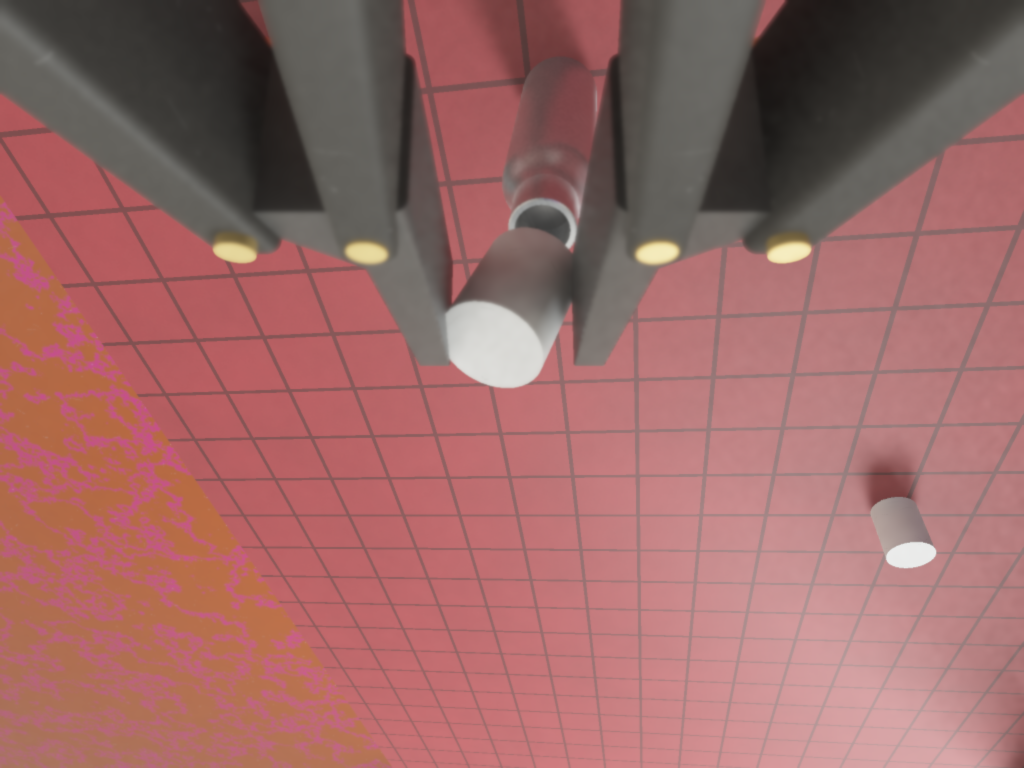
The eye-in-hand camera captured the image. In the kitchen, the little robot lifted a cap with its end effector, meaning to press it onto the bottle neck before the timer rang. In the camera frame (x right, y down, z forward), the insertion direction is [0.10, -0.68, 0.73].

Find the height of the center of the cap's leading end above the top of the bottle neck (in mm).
13
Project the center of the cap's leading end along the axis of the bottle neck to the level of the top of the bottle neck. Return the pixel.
(537, 236)
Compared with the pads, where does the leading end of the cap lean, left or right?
Right
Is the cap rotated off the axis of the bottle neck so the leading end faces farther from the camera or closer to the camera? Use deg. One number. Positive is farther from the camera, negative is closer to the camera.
-3
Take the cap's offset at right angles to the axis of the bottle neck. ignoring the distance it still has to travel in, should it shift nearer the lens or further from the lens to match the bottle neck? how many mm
nearer the lens, 2 mm
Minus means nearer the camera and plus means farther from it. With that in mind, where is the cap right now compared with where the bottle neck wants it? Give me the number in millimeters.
+2 mm
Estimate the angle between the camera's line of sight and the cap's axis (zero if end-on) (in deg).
39
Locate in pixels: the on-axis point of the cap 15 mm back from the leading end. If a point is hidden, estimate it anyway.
(508, 314)
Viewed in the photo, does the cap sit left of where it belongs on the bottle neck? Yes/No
Yes
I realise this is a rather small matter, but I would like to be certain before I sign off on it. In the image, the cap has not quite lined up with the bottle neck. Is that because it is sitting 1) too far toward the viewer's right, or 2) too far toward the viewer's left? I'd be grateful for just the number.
2
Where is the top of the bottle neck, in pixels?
(542, 230)
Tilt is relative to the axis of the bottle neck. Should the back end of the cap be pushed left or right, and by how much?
Right, 13°
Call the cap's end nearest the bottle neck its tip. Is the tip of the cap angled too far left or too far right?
Too far right
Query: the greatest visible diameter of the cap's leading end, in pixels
97
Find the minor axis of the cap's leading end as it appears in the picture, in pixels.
76
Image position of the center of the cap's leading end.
(533, 269)
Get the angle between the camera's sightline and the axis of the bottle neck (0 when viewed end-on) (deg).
30
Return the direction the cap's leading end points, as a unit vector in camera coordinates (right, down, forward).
[0.33, -0.67, 0.67]
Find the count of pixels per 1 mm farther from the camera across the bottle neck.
4.2
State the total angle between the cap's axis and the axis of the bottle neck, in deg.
14
